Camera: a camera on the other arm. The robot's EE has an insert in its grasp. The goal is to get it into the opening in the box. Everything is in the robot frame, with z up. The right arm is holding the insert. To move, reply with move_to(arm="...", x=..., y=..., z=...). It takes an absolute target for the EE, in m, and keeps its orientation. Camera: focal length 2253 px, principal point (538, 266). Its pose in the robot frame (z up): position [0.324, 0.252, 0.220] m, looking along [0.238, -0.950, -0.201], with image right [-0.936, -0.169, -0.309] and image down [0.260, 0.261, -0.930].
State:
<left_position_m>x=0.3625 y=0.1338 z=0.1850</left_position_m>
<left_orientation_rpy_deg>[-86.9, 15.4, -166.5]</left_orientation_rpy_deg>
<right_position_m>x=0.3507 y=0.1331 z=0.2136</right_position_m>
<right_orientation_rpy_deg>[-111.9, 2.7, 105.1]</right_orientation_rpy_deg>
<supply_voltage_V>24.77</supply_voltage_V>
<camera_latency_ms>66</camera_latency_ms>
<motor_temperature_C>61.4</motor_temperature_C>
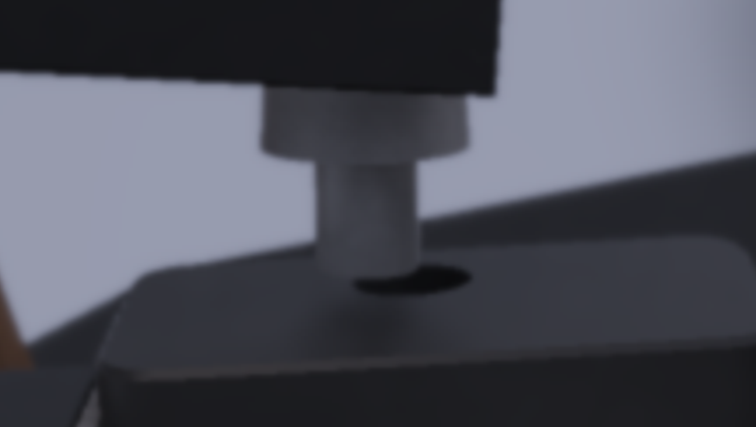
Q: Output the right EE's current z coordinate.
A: 0.2136 m

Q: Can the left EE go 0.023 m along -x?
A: move_to(arm="left", x=0.3395, y=0.1338, z=0.1850)
